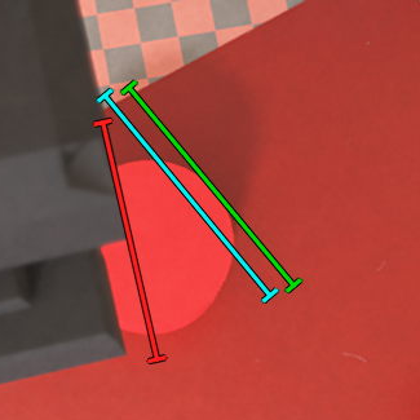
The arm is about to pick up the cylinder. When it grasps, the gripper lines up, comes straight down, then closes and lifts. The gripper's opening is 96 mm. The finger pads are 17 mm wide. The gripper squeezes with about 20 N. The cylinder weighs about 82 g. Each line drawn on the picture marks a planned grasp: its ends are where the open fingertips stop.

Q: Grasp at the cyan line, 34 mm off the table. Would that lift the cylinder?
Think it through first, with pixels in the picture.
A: Open fingertips: (104, 95) and (269, 295)
Way in: clear.
Between the pads: nothing. They close 3 mm short of it.
Answer: No
